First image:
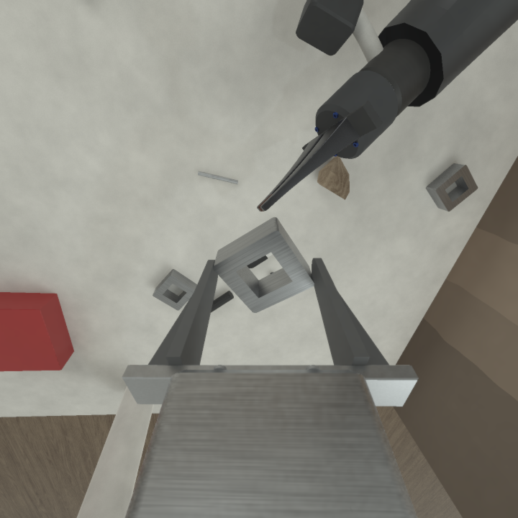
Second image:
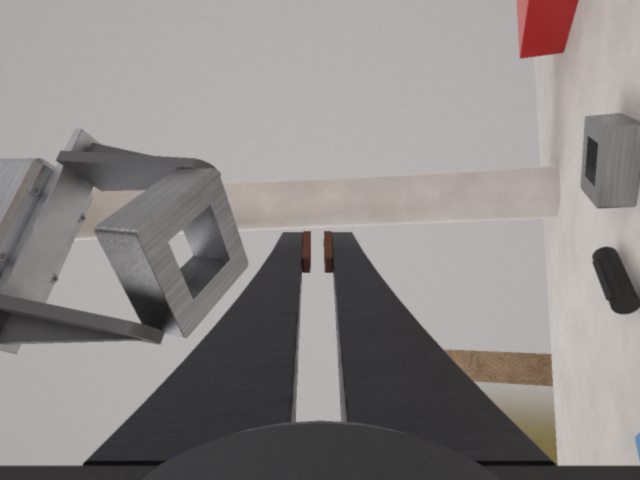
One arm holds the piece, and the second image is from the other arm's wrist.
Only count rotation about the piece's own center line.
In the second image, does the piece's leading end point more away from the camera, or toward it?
toward
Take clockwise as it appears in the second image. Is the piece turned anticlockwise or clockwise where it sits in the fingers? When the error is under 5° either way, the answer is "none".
clockwise
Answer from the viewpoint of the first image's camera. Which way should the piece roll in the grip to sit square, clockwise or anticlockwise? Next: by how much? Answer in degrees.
32° clockwise
